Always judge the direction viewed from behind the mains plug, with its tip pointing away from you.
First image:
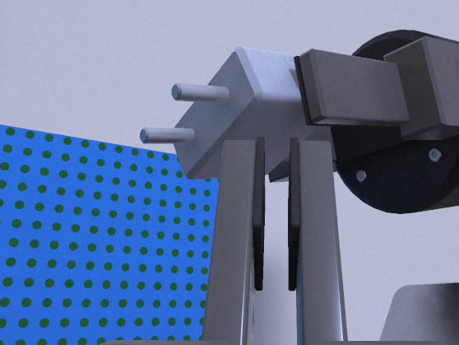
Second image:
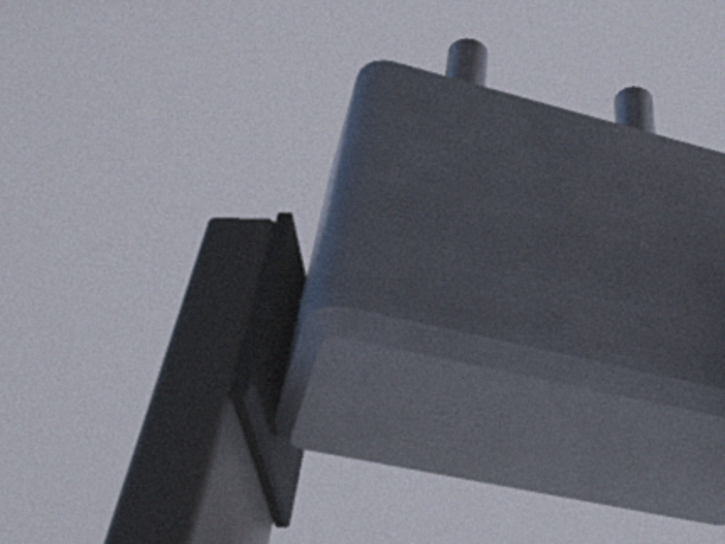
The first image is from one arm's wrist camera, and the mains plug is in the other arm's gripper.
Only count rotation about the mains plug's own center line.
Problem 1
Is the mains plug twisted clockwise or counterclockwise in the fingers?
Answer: Clockwise
